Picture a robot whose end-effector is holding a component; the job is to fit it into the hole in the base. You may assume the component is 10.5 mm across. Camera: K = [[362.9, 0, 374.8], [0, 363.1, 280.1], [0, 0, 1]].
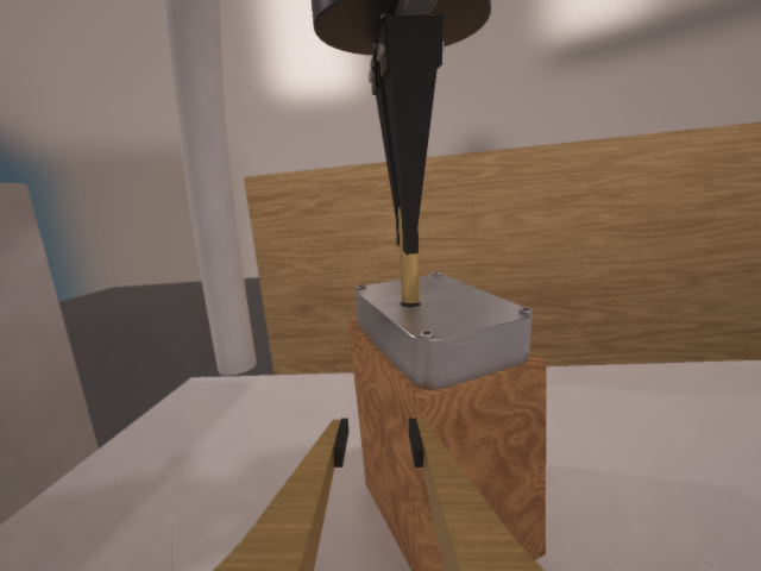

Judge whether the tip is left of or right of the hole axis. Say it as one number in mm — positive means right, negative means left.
0.0
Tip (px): (410, 300)
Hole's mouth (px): (410, 303)
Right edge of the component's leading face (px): (419, 300)
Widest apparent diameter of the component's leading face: 18 px
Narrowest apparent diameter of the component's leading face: 6 px
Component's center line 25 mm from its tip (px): (409, 258)
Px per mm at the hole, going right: 1.7
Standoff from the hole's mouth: 1.9 mm
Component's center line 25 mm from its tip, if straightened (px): (409, 258)
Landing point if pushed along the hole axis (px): (410, 303)
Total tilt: 0°
